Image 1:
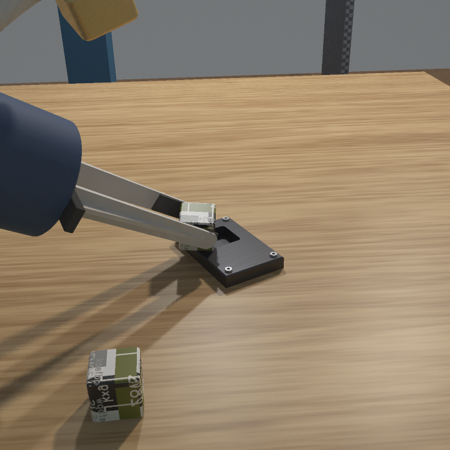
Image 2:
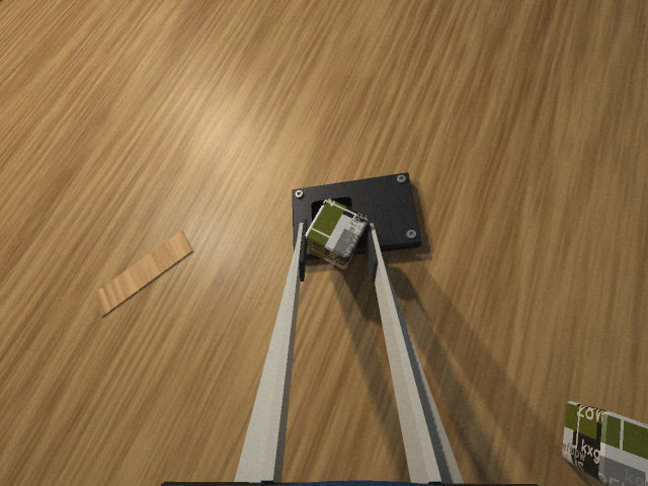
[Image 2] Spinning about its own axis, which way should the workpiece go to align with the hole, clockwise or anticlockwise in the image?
It should go anticlockwise.
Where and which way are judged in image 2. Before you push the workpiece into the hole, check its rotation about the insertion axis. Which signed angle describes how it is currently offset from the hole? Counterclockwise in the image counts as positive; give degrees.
-31.1°
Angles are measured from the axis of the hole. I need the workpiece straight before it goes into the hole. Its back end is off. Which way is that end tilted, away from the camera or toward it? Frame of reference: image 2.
Toward the camera.
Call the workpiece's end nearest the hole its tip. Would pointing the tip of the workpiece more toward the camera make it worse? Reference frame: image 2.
No
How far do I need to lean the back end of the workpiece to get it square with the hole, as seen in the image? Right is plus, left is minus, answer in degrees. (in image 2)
-9.3°
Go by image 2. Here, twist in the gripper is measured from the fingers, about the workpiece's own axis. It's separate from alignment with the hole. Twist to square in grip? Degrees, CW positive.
-27.0°
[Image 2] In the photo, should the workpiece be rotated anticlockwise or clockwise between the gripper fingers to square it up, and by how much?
It should be rotated 27.0° anticlockwise between the fingers.
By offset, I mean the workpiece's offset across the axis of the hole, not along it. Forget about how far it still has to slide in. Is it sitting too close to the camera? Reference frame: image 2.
Yes
